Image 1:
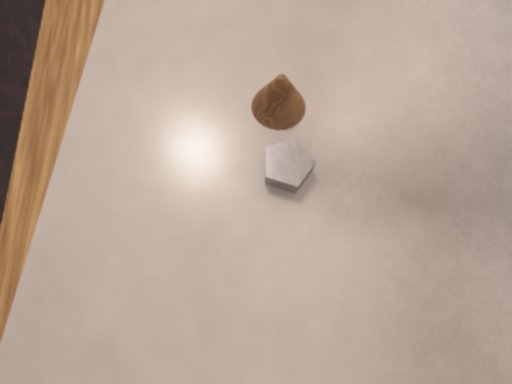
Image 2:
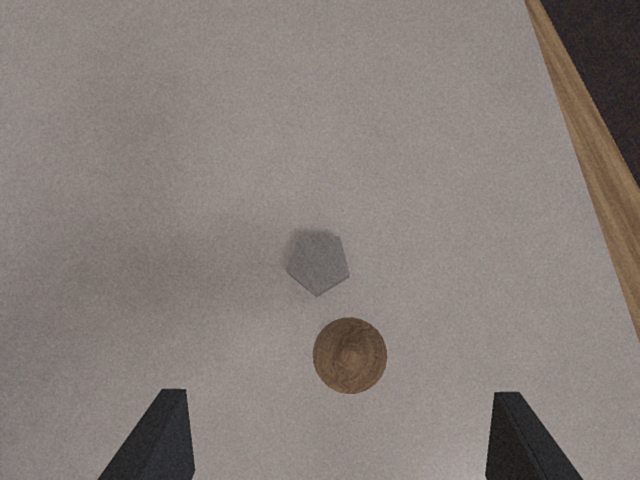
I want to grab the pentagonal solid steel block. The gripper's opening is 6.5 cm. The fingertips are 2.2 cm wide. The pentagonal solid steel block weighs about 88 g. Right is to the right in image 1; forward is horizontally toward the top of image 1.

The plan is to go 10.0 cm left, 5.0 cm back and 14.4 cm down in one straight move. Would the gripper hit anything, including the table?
No
